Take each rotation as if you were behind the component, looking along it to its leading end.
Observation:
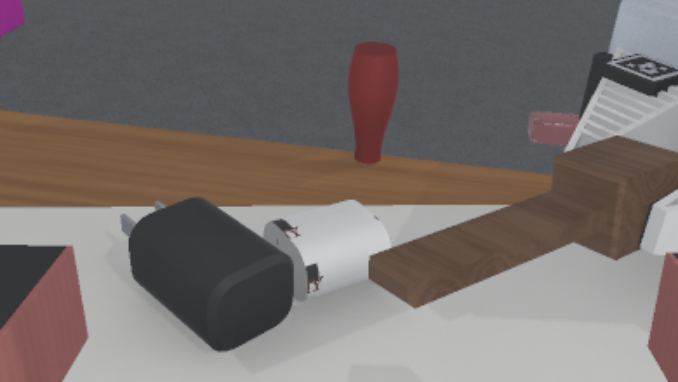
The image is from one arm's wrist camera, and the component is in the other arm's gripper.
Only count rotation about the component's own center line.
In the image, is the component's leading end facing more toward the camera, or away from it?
toward
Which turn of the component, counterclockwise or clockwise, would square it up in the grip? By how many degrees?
counterclockwise, 9°
